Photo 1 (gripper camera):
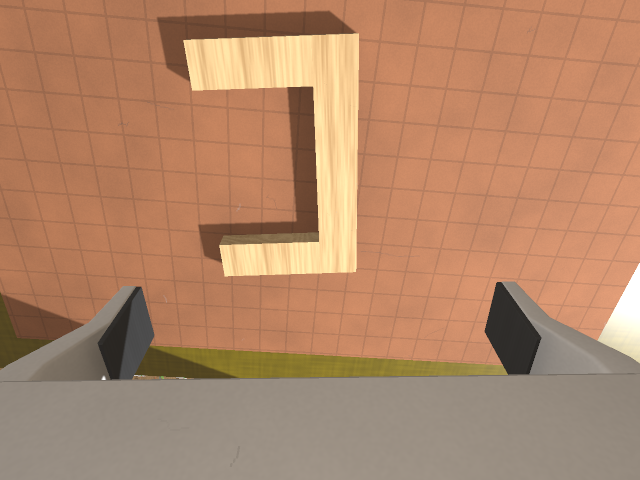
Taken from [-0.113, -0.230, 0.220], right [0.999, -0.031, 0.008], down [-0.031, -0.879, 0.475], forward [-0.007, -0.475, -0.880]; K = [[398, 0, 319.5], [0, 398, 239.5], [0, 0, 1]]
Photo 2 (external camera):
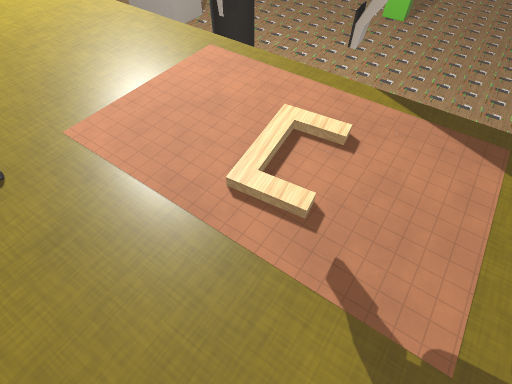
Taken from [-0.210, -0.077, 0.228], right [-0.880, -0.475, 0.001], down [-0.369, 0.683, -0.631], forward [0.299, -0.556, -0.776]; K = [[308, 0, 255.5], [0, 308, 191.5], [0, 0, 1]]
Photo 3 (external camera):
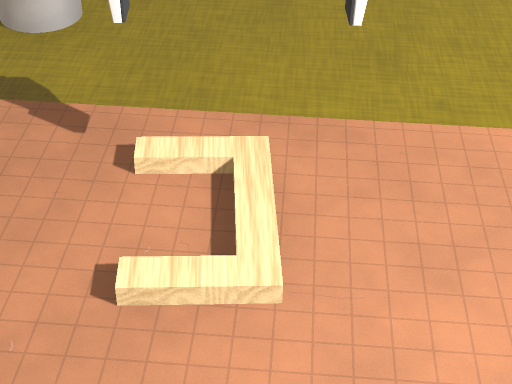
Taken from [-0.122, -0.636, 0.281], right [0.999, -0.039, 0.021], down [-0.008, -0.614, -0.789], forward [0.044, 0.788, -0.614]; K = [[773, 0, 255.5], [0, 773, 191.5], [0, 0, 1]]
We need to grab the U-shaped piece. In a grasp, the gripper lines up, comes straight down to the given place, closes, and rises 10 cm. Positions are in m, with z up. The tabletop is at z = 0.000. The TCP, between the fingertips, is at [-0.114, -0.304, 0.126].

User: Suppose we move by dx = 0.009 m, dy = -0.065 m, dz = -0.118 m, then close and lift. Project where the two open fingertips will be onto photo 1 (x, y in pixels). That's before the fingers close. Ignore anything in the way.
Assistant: [256, 275] and [415, 273]

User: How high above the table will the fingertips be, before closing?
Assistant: 0.008 m

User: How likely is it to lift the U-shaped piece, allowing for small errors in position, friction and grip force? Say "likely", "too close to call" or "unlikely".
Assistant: unlikely

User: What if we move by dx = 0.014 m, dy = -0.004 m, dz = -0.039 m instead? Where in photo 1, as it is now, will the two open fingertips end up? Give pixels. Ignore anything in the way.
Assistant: [224, 253] and [485, 250]

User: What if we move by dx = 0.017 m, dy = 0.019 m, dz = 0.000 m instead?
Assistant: [195, 253] and [565, 249]
